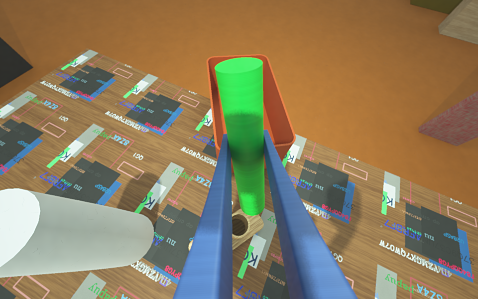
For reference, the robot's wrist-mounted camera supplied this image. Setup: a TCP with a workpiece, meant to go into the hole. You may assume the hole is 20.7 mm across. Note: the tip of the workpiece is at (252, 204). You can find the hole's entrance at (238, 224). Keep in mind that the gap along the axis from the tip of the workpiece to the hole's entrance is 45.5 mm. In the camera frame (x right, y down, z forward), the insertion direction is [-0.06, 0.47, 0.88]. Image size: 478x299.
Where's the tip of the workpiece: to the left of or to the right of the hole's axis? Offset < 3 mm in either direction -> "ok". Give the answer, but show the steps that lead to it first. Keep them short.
Bottom at (252, 204), hole at (238, 224)
Gap along the axis ≈ 45.5 mm
Pushed straight in, it lands at (247, 212)
Its miss has a component of 8.9 px to the right
Scale that way ≈ 0.95 px/mm
Offset = 8.9 / 0.95 = 9.4 mm
So: right
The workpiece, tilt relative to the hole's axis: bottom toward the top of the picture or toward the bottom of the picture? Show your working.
Bottom at (252, 204)
50 mm back along its center line: (248, 163)
If it were straight, that would be at (262, 187)
The difference has a component of 26.0 px toward the top of the picture
At about 1.52 px/mm, that's 26.0 / 1.52 = 17.1 mm
Its top leans asin(17.1 / 50) = 20° that way, so its bottom points toward the bottom of the picture
So: down
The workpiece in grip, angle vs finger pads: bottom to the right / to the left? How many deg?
0 degrees
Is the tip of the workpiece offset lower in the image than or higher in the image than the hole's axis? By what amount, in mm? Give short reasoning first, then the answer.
Bottom at (252, 204), hole at (238, 224)
Gap along the axis ≈ 45.5 mm
Pushed straight in, it lands at (247, 212)
Its miss has a component of 12.2 px toward the top of the picture
Scale that way ≈ 1.02 px/mm
Offset = 12.2 / 1.02 = 12.0 mm
So: higher, 12.0 mm
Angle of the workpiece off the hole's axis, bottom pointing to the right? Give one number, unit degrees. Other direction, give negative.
9
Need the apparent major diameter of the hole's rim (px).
22 px
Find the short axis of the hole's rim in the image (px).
20 px
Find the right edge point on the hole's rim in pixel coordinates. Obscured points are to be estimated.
(248, 224)
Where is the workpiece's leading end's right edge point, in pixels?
(264, 203)
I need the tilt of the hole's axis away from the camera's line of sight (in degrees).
6 degrees
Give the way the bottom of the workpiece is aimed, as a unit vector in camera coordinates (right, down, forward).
[0.10, 0.74, 0.66]
